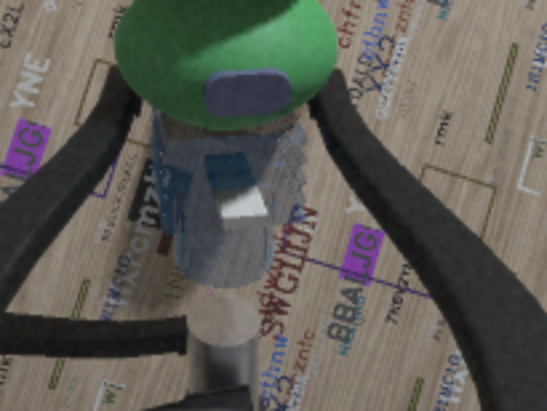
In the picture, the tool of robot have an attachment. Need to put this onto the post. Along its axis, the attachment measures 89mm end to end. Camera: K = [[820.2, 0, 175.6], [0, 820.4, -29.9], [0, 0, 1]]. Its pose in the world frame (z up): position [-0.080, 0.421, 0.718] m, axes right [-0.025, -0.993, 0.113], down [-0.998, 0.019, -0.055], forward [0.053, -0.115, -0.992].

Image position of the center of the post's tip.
[223, 318]
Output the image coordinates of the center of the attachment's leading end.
[223, 256]
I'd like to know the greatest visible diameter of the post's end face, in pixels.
74 px
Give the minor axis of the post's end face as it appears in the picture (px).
53 px
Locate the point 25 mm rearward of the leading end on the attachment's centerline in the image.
[224, 165]
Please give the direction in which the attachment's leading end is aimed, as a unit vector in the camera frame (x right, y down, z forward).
[0.01, 0.95, 0.31]
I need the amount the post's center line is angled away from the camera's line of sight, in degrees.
48.5 degrees
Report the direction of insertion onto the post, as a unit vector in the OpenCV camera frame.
[0.02, 0.95, 0.32]
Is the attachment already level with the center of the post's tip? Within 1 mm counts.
No
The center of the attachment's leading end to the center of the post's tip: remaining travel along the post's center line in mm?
18.7 mm
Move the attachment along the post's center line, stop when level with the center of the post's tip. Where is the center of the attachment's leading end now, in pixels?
[223, 318]
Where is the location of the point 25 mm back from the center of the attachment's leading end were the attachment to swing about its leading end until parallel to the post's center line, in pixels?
[223, 165]
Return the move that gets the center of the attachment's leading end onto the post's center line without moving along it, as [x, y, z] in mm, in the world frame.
[0.0, 0.0, 0.0]
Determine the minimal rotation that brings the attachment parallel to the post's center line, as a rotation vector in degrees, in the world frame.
[0, 0, 0]
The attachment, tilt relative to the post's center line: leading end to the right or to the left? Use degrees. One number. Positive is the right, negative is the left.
-0.3
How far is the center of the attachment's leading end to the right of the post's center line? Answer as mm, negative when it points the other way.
0.0
